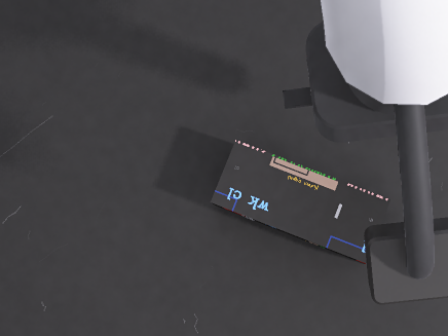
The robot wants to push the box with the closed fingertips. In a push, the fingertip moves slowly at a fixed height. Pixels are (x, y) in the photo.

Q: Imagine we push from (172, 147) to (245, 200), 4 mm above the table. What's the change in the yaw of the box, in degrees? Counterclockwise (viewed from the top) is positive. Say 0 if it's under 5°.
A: 10
